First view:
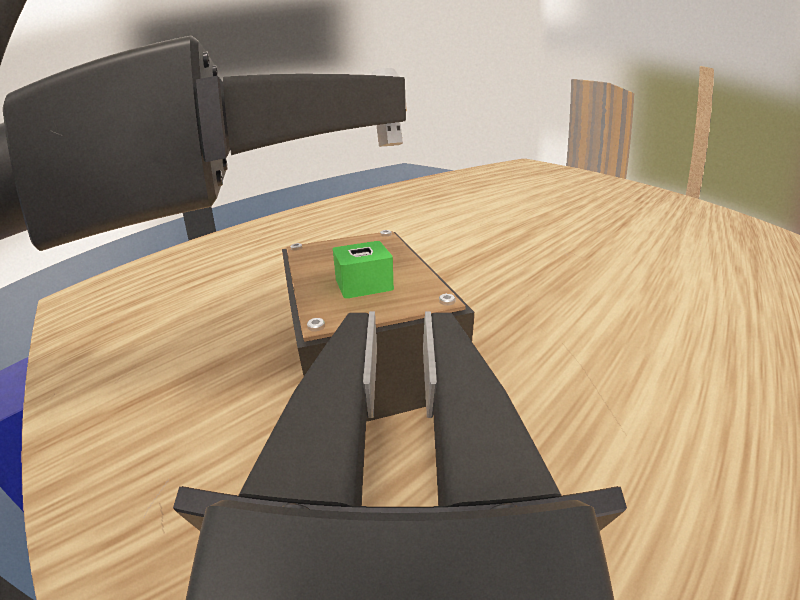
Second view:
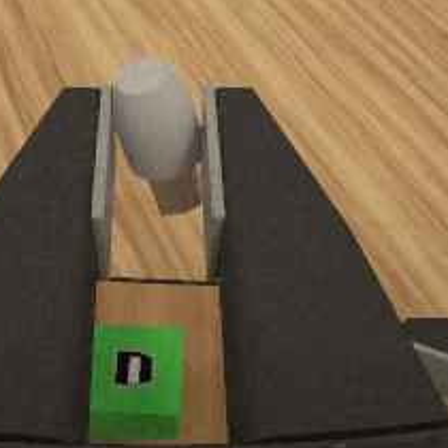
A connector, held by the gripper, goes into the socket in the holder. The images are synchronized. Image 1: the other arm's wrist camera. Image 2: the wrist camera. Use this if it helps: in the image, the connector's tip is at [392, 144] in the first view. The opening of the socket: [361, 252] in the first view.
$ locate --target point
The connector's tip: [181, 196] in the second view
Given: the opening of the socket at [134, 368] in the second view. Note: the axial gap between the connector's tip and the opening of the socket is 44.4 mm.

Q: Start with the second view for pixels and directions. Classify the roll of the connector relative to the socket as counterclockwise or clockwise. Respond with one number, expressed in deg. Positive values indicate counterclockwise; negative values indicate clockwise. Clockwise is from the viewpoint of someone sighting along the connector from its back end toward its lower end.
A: 3
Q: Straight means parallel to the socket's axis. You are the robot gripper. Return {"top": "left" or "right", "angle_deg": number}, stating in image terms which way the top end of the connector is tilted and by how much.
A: {"top": "left", "angle_deg": 13}
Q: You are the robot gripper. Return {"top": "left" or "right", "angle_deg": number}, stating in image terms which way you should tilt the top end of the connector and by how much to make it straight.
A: {"top": "right", "angle_deg": 13}
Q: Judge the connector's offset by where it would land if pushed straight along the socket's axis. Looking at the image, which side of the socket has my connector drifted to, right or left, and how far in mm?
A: Right, 9.4 mm
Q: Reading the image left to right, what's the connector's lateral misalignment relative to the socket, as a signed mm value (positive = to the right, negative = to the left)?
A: +9.4 mm
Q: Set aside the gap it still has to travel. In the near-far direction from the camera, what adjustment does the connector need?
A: Move it nearer the camera.
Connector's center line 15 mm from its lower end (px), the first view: [387, 106]
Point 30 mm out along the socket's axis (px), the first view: [356, 181]
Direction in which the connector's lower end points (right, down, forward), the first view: [0.11, 0.95, 0.29]
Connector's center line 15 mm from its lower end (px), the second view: [162, 139]
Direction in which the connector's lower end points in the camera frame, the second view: [0.23, 0.75, 0.62]
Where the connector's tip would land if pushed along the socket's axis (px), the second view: [176, 322]
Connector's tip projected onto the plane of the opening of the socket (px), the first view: [395, 255]
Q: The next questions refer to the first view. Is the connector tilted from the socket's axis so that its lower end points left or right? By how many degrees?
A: 4° right
